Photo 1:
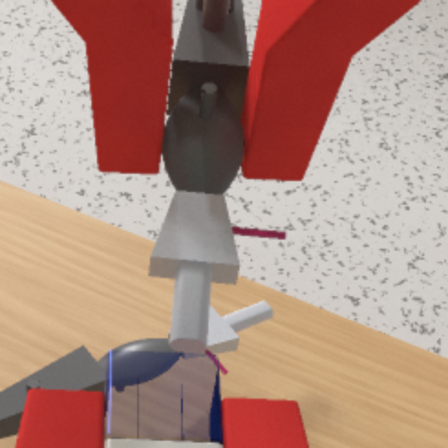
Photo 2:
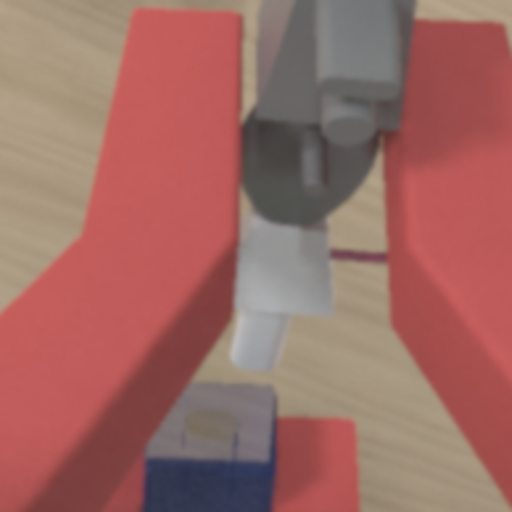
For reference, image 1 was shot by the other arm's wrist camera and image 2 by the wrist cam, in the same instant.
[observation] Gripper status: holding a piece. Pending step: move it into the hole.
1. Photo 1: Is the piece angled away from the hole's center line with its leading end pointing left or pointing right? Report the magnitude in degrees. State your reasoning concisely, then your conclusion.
Leading end at (188, 346)
50 mm back along its center line: (212, 11)
If it were straight, that would be at (179, 61)
The difference has a component of 33.3 px right
At about 8.13 px/mm, that's 33.3 / 8.13 = 4.1 mm
Its back end leans asin(4.1 / 50) = 5° that way, so its leading end points left
Answer: Left, 5°
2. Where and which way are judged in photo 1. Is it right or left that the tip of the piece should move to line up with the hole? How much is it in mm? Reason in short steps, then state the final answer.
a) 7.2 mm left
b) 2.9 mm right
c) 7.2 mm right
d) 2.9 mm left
Leading end at (188, 346), hole at (159, 382)
Gap along the axis ≈ 6.8 mm
Pushed straight in, it lands at (189, 395)
Its miss has a component of 29.8 px right
Scale that way ≈ 10.34 px/mm
Offset = 29.8 / 10.34 = 2.9 mm
Answer: d
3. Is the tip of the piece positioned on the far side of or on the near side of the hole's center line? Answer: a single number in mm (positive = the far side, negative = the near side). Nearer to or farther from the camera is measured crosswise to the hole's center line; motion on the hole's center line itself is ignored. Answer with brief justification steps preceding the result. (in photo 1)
Photo 1: leading end at (188, 346), hole at (159, 382)
Photo 2: leading end at (254, 357), hole at (211, 424)
Let g be the gap along the axis, d the offset away from photo 1's camera, and s the offset to the right in photo 1
s ≈ 2.9 mm
In photo 1 it looks 3.6 mm out along the axis: 0.73 g - 0.68 d + 0.01 s = 3.6
In photo 2 it looks 5.4 mm out along the axis: 0.58 g + 0.81 d - 0.06 s = 5.4
Solving: g = 6.8 mm, d = 2.0 mm
Answer: 2.0
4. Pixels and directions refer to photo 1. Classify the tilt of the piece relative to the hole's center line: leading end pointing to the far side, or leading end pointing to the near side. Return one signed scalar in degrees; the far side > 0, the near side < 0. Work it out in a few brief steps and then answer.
Leading end at (188, 346)
50 mm back along its center line: (212, 11)
If it were straight, that would be at (179, 61)
The difference has a component of 51.7 px to the near side
At about 7.35 px/mm, that's 51.7 / 7.35 = 7.0 mm
Its back end leans asin(7.0 / 50) = 8° that way, so its leading end points to the far side
Answer: 8
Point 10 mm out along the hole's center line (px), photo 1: (158, 309)
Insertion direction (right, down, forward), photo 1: [-0.03, 0.79, -0.61]
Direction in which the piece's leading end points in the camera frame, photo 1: [-0.10, 0.87, -0.49]
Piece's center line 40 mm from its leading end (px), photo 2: (336, 32)
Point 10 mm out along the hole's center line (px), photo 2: (216, 347)
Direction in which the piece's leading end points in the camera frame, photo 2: [-0.10, 0.59, 0.80]
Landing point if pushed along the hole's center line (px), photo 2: (250, 408)
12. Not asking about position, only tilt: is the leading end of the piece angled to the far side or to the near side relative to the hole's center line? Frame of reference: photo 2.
Far side
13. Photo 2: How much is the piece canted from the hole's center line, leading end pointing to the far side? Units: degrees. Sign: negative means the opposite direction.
8
